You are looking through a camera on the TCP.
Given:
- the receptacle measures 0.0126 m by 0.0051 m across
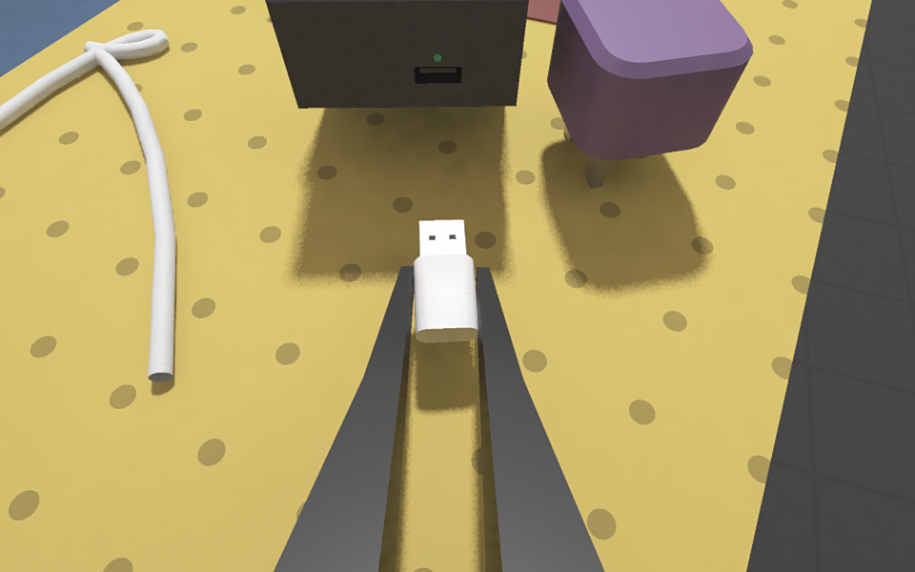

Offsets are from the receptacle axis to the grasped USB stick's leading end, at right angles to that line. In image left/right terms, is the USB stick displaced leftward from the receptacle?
No
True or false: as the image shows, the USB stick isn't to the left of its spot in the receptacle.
True
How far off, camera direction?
23 mm too far from the camera.
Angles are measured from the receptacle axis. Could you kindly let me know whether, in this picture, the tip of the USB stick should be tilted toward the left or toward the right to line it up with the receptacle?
The tip should be tilted toward the right.
